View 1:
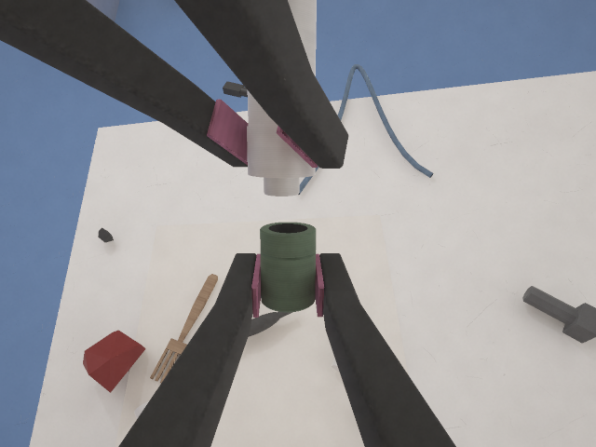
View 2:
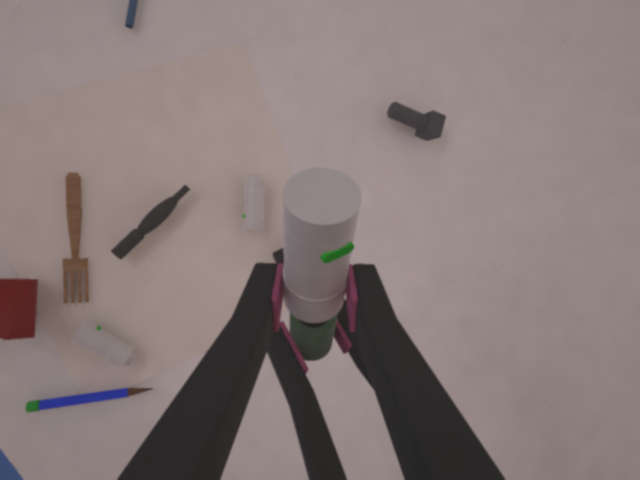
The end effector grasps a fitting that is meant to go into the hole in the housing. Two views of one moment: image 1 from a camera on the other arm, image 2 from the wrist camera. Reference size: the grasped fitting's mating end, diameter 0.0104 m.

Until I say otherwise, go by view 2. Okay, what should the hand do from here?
Shift the fitting 2.8 mm away from the camera. Then slide it straight in.

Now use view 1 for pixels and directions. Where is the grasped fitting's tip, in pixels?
(281, 193)

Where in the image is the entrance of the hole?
(288, 228)

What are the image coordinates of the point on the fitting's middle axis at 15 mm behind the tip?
(281, 141)

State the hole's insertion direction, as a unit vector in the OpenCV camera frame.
[-0.01, 0.97, 0.23]

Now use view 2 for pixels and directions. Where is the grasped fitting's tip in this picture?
(313, 304)

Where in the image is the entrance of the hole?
(313, 312)

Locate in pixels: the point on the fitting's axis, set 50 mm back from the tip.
(321, 199)

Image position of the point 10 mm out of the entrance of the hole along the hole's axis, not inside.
(314, 298)

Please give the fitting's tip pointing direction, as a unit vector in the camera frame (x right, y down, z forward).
[-0.05, 0.62, 0.78]

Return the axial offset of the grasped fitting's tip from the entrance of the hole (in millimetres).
10.9 mm

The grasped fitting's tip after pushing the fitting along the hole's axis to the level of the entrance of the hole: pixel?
(311, 319)

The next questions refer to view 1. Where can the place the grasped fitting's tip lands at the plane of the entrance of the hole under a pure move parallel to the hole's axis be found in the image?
(281, 229)

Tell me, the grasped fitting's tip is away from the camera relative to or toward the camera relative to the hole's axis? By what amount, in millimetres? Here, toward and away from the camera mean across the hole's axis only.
toward, 2.1 mm

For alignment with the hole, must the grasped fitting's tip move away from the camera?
yes
